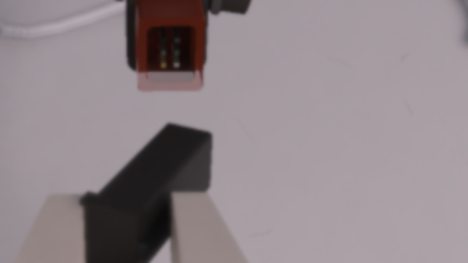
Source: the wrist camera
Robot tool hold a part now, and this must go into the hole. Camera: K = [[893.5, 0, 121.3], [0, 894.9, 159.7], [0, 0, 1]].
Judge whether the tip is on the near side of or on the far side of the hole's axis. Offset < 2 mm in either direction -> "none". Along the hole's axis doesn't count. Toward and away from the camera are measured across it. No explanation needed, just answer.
far side

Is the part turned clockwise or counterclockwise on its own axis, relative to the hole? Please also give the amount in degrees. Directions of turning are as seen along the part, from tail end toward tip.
0°

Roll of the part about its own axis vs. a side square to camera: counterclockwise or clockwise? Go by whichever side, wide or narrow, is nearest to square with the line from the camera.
counterclockwise

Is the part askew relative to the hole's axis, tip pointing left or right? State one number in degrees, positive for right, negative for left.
27

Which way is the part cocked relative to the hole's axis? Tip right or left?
right
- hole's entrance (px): (170, 55)
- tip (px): (189, 154)
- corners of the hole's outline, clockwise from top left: (146, 26), (196, 25), (194, 83), (146, 83)
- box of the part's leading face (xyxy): [165, 120, 214, 188]
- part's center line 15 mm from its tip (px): (137, 213)
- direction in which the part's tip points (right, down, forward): [0.46, -0.45, 0.77]
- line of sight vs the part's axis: 37°

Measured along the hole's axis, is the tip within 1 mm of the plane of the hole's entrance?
no
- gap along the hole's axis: 23 mm
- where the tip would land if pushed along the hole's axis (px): (177, 79)
